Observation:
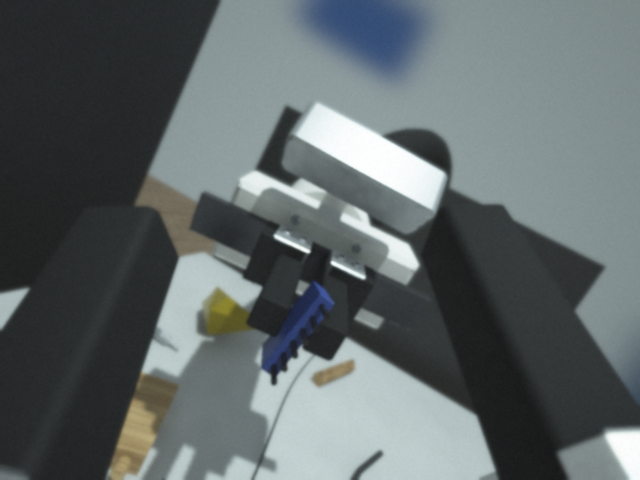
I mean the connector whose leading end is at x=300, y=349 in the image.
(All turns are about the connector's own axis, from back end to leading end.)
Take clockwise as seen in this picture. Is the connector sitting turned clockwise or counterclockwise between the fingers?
Clockwise

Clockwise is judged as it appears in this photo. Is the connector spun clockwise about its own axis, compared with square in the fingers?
Yes

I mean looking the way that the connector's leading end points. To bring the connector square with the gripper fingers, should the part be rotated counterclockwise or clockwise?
Clockwise
